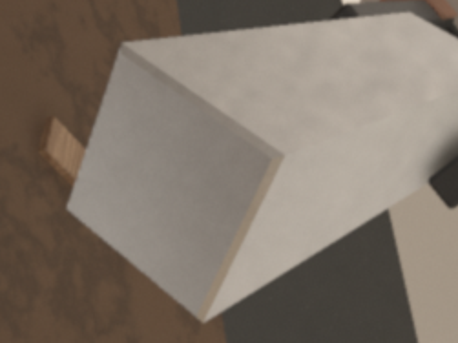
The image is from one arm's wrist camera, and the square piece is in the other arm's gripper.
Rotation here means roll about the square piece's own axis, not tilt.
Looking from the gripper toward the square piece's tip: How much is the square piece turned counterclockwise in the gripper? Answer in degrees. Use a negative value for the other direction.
-19
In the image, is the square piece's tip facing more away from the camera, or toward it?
Toward
